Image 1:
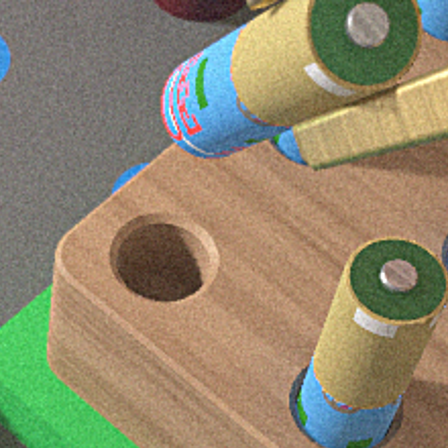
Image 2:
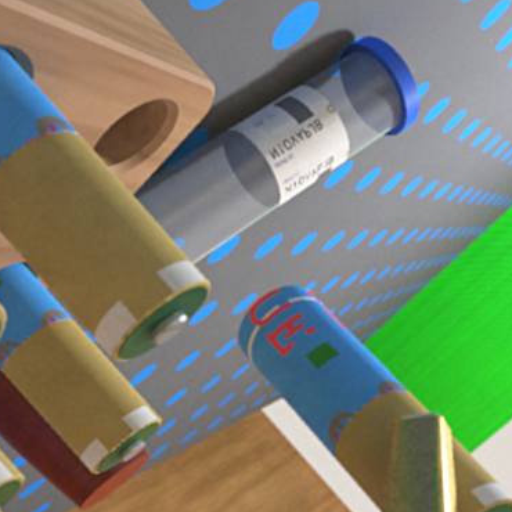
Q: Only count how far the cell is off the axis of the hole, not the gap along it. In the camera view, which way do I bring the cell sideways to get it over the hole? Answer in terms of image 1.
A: To the left
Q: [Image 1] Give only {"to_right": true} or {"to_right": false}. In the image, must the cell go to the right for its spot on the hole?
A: {"to_right": false}
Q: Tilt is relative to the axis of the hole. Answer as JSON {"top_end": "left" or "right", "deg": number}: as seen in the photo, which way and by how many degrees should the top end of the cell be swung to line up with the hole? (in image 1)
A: {"top_end": "left", "deg": 17}
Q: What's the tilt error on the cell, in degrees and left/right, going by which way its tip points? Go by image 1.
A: 17° left
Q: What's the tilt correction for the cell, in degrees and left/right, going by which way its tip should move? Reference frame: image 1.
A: 17° right
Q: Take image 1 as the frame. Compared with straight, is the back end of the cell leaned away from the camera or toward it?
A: Toward the camera
